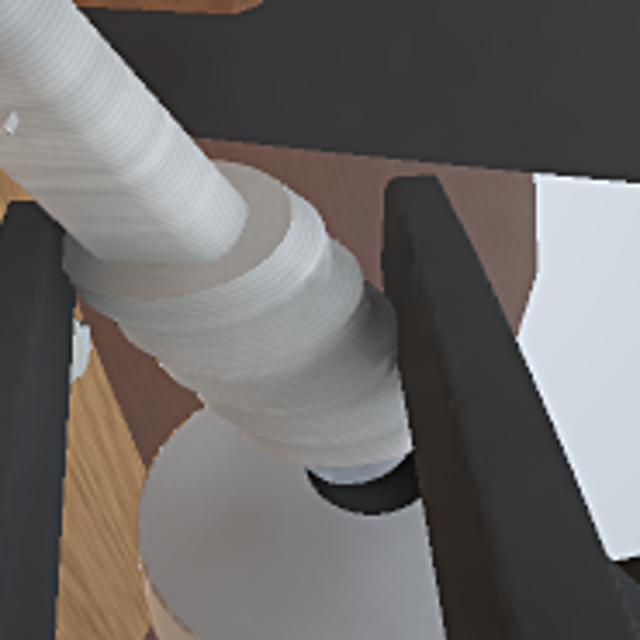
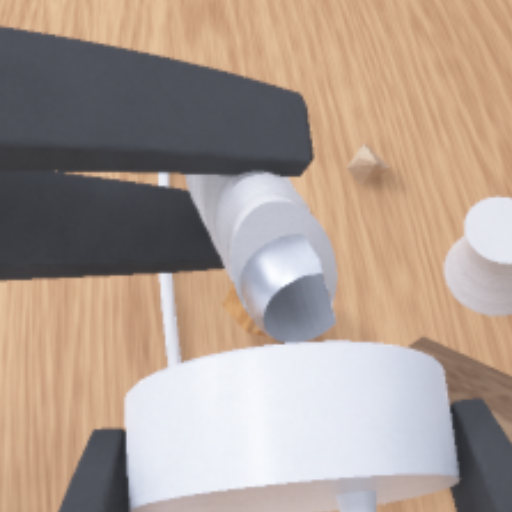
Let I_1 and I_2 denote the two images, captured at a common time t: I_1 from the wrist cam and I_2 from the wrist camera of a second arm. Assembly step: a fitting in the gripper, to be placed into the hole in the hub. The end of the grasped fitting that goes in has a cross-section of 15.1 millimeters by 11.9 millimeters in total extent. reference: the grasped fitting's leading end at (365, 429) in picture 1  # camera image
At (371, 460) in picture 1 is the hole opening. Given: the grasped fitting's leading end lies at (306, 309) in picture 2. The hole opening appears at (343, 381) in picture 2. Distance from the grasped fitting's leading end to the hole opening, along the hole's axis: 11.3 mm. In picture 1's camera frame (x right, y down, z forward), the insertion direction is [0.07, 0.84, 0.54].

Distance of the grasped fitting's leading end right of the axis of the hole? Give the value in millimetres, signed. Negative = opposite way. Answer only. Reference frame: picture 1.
-1.0
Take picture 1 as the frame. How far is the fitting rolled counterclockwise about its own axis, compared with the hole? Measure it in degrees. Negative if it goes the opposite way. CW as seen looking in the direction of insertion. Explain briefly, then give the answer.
Across its tip, its midline runs from (351, 470) to (379, 389)
Matched to the hole, that would run from (356, 471) to (374, 389)
So it's rolled about 8° clockwise
Answer: -8
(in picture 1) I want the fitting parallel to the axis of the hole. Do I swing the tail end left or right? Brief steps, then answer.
Tip at (365, 429)
50 mm back along its center line: (104, 165)
If it were straight, that would be at (386, 51)
The difference has a component of 272.6 px left
At about 12.01 px/mm, that's 272.6 / 12.01 = 22.7 mm
Its tail end leans asin(22.7 / 50) = 27° that way, so its tip points right
Answer: right
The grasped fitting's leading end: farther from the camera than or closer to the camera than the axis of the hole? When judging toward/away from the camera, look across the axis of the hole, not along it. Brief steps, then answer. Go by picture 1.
Picture 1: tip at (365, 429), hole at (371, 460)
Picture 2: tip at (306, 309), hole at (343, 381)
Let g be the gap along the axis, d the offset away from picture 1's camera, and s the offset to the right in picture 1
s ≈ -1.0 mm
In picture 1 it looks 3.5 mm out along the axis: 0.6 g + 0.8 d = 3.5
In picture 2 it looks 11.0 mm out along the axis: 0.97 g - 0.07 d + 0.24 s = 11.0
Solving: g = 11.3 mm, d = -4.1 mm
Answer: closer
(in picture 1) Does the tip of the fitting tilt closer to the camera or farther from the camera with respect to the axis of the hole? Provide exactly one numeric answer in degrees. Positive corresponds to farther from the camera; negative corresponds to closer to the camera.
+12
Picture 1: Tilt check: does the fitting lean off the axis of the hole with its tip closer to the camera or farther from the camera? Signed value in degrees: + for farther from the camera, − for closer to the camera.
+12
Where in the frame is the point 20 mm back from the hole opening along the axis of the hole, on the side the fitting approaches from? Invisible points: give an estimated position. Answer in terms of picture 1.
(380, 352)
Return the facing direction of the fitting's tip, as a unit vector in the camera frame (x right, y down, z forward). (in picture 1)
[0.53, 0.65, 0.54]
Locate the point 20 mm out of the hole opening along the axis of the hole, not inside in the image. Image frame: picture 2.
(327, 252)
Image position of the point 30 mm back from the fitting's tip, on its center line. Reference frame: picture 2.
(243, 199)
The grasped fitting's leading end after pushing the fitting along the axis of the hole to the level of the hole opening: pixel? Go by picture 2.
(314, 384)
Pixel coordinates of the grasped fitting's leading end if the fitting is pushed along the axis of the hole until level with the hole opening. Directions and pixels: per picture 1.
(361, 486)
